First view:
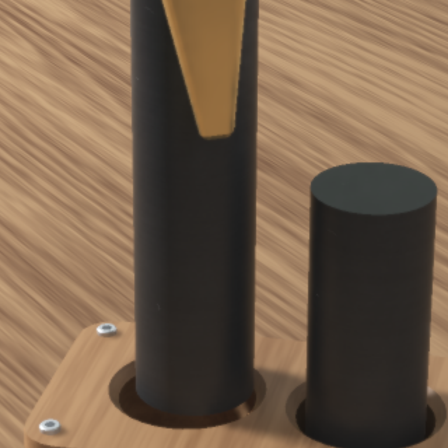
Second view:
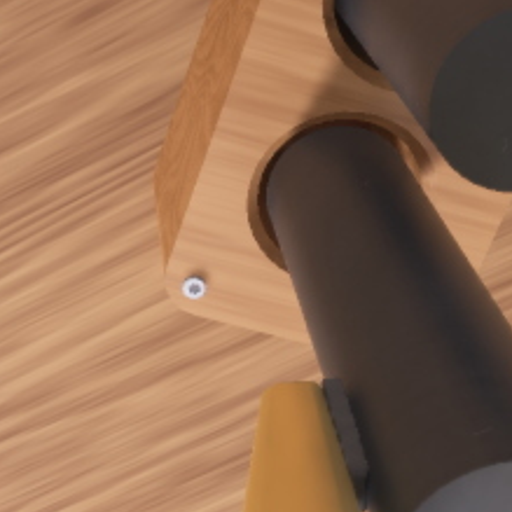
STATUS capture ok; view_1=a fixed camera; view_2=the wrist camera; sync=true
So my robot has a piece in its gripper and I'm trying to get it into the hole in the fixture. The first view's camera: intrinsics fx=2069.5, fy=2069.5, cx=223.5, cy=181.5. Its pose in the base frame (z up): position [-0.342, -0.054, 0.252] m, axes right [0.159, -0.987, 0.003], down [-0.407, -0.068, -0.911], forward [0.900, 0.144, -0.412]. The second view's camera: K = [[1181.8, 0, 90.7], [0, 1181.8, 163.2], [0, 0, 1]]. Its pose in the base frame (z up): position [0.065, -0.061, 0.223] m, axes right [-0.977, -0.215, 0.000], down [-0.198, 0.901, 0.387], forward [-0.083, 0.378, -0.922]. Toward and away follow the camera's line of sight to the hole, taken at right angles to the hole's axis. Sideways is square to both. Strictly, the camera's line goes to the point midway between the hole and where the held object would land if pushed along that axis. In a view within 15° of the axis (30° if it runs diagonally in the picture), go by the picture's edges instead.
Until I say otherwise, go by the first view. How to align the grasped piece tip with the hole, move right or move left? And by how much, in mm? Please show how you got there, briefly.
Tip at [194, 385], hole at [187, 388]
Gap along the axis ≈ 0.2 mm
Pushed straight in, it lands at [194, 386]
Its miss has a component of 7.4 px right
Scale that way ≈ 5.07 px/mm
Offset = 7.4 / 5.07 = 1.5 mm
Answer: left, 1.5 mm
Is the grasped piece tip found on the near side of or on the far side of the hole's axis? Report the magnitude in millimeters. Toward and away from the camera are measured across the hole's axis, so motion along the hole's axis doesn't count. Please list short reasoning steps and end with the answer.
The first view: tip at [194, 385], hole at [187, 388]
The second view: tip at [337, 192], hole at [341, 200]
Let g be the gap along the axis, d the offset away from the first view's camera, and s the offset to the right in the first view
s ≈ 1.5 mm
In the first view it looks 0.6 mm out along the axis: 0.87 g + 0.5 d = 0.6
In the second view it looks 0.0 mm across the axis (right is positive): -0.87 d + 0.49 s = 0.0
Solving: g = 0.2 mm, d = 0.8 mm
Answer: far side, 0.8 mm
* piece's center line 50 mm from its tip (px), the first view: [194, 152]
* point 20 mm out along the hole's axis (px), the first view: [186, 298]
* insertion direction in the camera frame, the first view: [0.00, 0.91, 0.41]
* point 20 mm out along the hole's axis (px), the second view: [368, 256]
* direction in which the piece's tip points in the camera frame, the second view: [0.00, -0.38, 0.92]
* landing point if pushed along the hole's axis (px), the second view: [337, 192]
